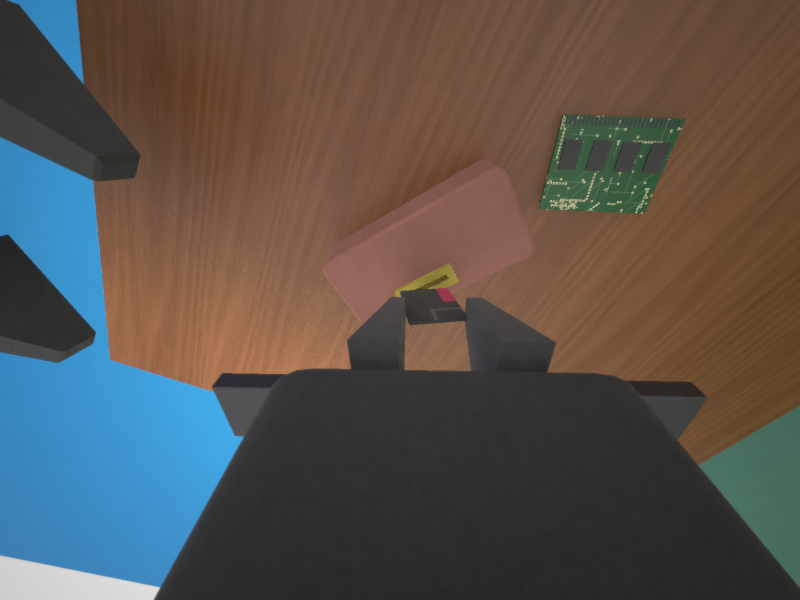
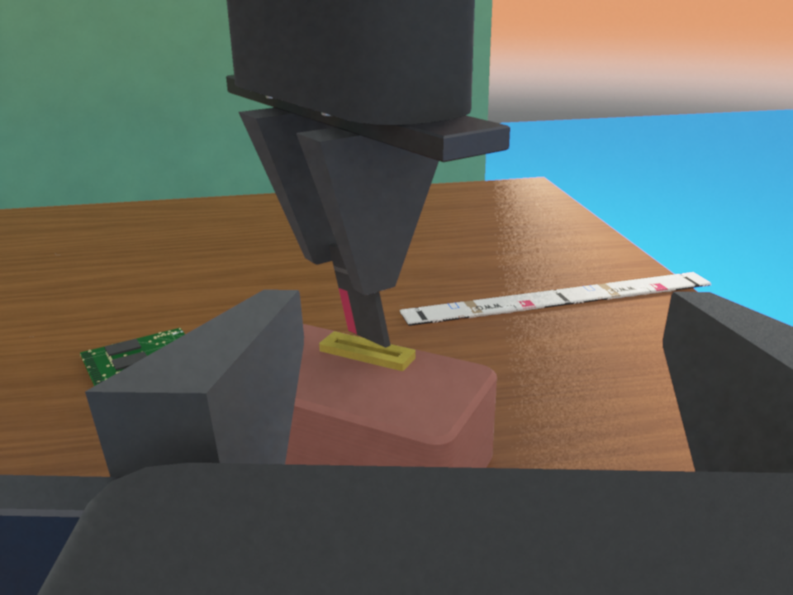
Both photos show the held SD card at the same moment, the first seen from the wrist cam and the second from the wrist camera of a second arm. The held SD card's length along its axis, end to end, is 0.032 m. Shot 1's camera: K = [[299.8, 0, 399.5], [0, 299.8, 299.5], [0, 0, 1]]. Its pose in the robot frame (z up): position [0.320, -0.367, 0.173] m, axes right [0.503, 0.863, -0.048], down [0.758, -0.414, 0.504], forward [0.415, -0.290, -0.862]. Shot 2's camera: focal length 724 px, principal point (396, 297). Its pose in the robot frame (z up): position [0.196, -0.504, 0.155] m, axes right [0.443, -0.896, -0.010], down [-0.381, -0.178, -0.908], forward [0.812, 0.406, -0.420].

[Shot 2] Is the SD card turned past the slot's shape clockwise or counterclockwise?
clockwise
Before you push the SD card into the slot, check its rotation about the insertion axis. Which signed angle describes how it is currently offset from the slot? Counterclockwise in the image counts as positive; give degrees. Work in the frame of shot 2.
-29°
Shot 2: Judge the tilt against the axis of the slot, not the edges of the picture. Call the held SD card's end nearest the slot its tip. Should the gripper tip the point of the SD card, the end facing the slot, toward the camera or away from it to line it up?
Away from it
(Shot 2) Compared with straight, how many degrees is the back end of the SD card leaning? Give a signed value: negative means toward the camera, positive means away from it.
+5°
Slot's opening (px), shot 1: (426, 287)
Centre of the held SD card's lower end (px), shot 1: (423, 291)
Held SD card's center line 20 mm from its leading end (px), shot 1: (432, 308)
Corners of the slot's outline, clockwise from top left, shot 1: (403, 295), (446, 274), (449, 279), (406, 299)
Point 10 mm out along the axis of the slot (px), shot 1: (426, 297)
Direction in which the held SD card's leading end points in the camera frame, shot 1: [-0.12, -0.41, 0.91]
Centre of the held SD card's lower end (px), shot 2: (368, 338)
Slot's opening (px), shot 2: (366, 346)
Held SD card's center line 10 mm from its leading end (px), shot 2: (362, 311)
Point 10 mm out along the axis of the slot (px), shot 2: (366, 320)
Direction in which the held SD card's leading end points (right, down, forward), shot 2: [0.19, 0.92, 0.34]
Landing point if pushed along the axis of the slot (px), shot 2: (369, 348)
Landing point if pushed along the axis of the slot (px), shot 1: (423, 287)
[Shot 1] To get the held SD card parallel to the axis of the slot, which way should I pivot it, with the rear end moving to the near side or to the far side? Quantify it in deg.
5° to the far side
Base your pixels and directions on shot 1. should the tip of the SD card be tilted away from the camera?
no
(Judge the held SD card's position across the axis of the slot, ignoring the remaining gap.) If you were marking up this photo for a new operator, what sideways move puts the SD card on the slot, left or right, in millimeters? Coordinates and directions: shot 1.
Right, 1.2 mm
